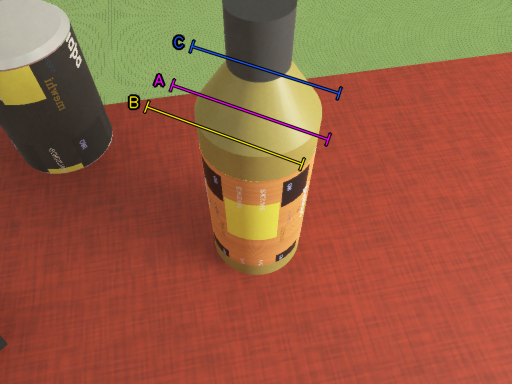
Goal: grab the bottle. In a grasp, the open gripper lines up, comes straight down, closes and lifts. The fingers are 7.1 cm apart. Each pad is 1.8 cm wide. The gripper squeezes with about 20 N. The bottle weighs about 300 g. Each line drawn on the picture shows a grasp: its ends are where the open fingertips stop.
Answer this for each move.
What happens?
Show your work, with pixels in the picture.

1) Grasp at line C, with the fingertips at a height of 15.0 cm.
Open fingertips: (191, 46) and (339, 93)
Way in: clear.
The fingers overlap it by 3.3 cm from their tips.
Width at the pads: 3.1 cm
Once gripped, the pads press on it about 35° from head-on.
Weight: about 300 g
Center of mass: (257, 173), 0.2 cm horizontally from the middle of where it's gripped
The pads can hold that.
Answer: It's held firmly, and lifts cleanly.
